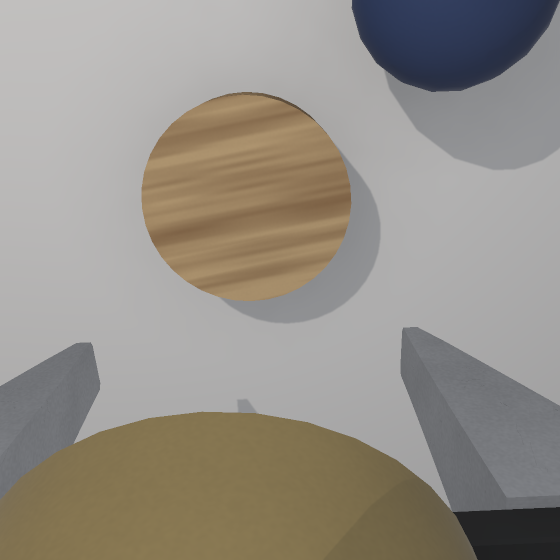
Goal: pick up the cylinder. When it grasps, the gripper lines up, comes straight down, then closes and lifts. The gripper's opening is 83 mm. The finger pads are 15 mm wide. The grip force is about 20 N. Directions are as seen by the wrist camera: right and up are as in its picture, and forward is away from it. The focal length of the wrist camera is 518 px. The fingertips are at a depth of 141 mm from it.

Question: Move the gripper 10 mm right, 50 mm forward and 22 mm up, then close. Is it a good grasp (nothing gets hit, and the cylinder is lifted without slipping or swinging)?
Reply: No.
